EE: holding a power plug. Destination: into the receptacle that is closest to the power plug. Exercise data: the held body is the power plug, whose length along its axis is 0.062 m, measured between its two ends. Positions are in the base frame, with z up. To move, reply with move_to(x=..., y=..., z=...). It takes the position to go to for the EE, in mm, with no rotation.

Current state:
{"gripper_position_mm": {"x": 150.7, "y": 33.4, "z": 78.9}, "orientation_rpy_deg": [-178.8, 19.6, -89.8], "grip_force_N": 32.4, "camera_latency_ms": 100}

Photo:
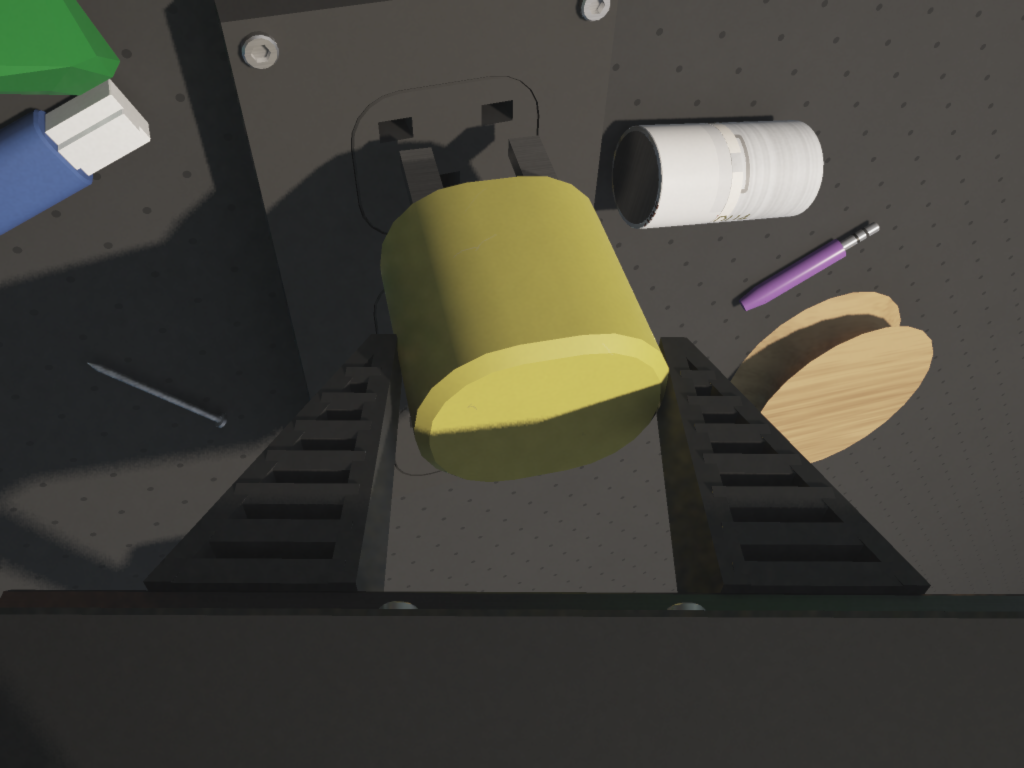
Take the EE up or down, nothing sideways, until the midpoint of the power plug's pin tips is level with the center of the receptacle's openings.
move_to(x=150.7, y=33.4, z=68.3)

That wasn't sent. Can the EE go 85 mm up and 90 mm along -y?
move_to(x=150.7, y=-56.6, z=163.9)
